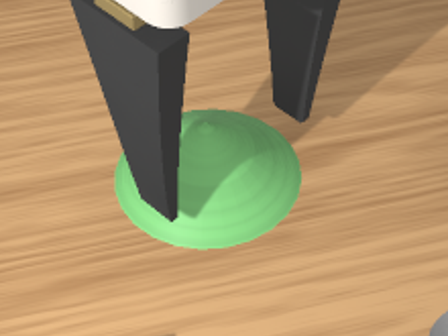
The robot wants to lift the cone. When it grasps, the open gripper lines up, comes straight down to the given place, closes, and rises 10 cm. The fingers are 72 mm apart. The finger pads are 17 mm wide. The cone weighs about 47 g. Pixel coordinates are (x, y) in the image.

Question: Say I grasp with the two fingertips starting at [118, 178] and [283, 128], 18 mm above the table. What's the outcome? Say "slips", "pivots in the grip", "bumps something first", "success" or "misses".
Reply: slips
